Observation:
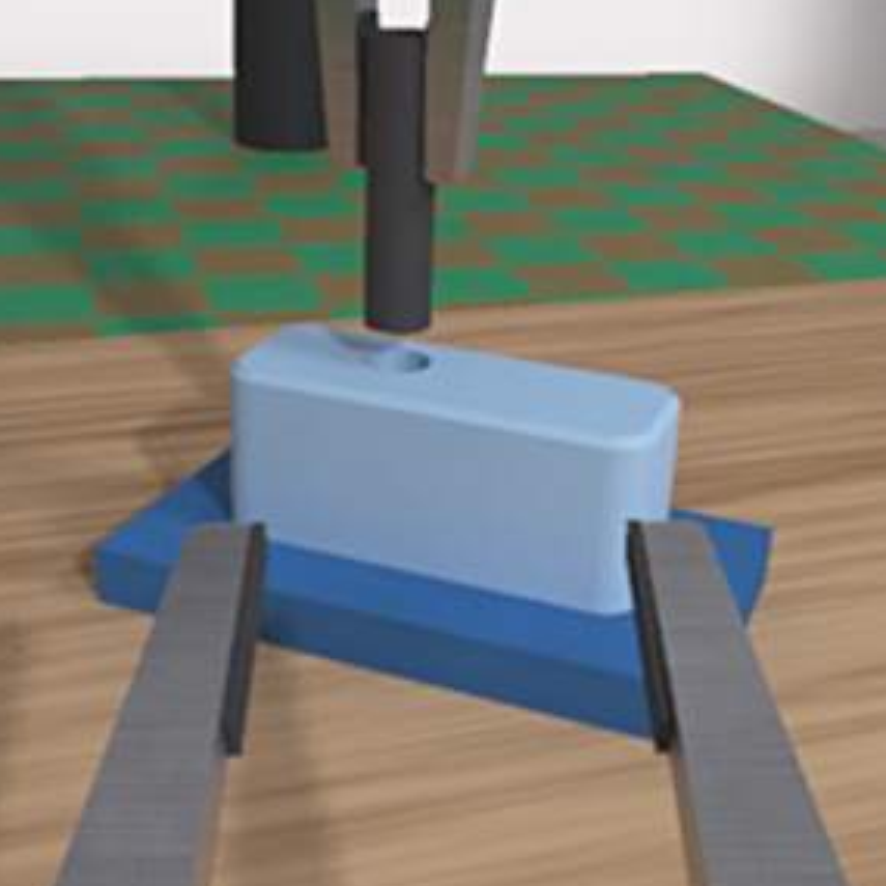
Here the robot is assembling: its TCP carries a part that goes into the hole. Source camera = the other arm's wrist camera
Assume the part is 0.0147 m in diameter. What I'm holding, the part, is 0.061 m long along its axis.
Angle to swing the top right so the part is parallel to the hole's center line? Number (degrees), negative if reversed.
0.3
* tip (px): [397, 323]
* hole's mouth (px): [396, 360]
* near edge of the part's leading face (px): [397, 335]
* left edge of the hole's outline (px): [361, 359]
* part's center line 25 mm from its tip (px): [400, 209]
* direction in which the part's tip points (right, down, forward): [-0.03, 0.91, 0.41]
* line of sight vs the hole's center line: 69.5°
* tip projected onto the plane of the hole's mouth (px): [396, 360]
